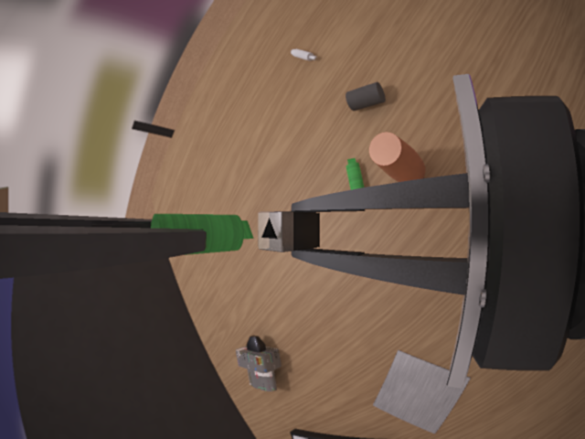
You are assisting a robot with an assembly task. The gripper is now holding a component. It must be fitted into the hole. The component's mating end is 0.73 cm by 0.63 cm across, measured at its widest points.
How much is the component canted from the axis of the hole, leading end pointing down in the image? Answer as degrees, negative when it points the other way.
0
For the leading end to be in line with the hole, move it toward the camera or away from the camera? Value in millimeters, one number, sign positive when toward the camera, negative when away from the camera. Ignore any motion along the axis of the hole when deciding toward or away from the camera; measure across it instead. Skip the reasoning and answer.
0.0
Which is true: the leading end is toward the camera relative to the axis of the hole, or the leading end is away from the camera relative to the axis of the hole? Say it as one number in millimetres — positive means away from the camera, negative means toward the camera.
0.0
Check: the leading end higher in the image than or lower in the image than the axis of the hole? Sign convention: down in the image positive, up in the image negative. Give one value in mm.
0.0
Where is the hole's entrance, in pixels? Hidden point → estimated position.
(269, 231)
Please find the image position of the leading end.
(247, 232)
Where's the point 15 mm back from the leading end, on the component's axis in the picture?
(211, 233)
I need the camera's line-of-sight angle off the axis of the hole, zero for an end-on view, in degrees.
47°
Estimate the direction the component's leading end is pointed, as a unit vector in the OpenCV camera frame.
[0.67, 0.00, 0.74]
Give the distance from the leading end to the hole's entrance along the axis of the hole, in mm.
10.4 mm
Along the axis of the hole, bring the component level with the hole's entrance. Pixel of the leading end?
(269, 231)
